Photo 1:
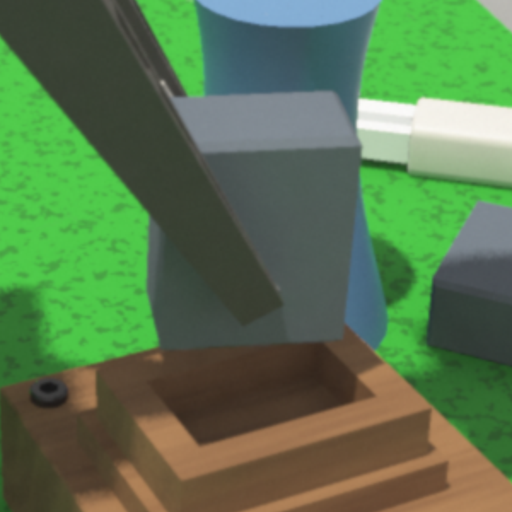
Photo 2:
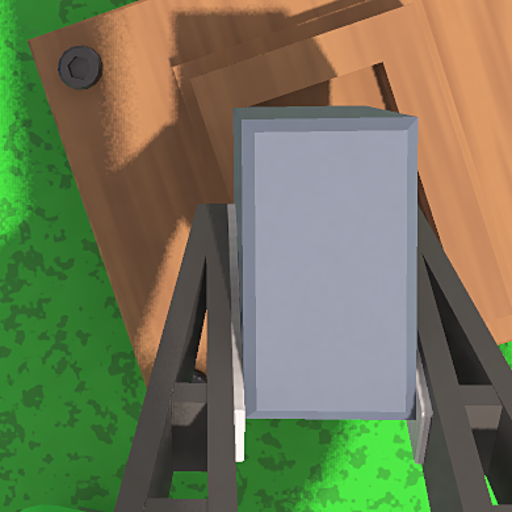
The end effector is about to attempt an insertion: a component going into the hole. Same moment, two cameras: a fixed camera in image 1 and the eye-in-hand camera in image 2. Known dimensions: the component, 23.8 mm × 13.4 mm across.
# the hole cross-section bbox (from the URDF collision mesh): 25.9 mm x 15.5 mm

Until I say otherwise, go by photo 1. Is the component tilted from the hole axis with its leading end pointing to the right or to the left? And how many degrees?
Left, 1.3°
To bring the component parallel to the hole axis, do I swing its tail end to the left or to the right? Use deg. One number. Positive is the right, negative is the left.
-1.3
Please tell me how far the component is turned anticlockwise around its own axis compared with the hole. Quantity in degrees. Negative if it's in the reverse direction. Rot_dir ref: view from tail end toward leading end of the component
-17.8
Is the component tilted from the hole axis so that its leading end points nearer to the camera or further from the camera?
Further
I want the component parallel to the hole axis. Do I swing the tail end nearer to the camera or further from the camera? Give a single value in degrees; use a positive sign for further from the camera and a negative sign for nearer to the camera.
+2.2
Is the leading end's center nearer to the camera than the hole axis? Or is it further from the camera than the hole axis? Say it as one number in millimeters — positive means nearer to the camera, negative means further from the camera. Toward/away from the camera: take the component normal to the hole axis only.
-5.5
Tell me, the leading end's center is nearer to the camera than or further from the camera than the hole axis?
Further
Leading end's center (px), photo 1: x=242, y=320
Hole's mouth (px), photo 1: x=260, y=388
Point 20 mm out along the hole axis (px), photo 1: x=266, y=257
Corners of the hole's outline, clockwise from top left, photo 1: x=145, y=381, x=316, y=335, x=377, y=396, x=199, y=447
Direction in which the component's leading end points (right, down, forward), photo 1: [-0.01, 0.87, 0.49]
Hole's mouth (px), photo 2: x=350, y=195
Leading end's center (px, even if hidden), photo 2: x=297, y=219
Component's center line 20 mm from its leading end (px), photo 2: x=316, y=250
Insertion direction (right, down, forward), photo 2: [0.14, -0.11, 0.98]
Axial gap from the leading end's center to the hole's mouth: 6.9 mm
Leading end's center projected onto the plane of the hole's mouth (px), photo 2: x=295, y=209
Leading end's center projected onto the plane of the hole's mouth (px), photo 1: x=240, y=363
